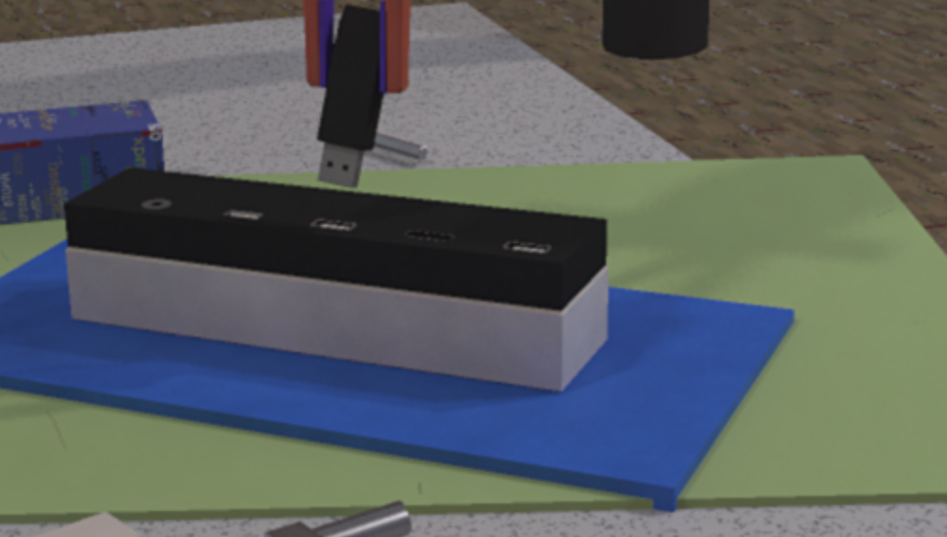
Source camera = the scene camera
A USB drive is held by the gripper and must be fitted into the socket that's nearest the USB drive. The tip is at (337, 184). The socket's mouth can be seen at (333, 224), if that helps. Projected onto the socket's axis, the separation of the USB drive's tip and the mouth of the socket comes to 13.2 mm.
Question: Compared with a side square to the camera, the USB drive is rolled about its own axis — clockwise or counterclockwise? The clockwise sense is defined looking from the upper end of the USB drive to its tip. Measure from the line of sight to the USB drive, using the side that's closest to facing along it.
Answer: clockwise
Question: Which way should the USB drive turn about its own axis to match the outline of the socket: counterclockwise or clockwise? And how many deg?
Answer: 0°
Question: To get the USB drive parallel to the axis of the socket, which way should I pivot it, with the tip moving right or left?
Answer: right
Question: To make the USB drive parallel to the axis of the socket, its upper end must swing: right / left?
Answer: left
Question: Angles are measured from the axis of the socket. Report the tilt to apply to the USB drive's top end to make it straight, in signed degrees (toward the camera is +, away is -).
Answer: +12°
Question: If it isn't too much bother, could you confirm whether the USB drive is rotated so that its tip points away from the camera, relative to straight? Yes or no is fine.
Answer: No
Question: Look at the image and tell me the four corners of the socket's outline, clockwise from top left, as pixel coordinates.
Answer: (311, 225), (318, 220), (355, 224), (348, 229)
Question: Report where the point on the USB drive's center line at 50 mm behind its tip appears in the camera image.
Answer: (368, 21)
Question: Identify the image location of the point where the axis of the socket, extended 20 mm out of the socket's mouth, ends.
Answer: (331, 162)
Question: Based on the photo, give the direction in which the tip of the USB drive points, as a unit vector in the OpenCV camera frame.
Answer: [-0.18, 0.97, 0.19]
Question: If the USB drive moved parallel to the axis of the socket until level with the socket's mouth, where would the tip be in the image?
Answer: (338, 225)
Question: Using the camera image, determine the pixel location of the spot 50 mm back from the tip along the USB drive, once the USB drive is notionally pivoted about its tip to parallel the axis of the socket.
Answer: (331, 23)
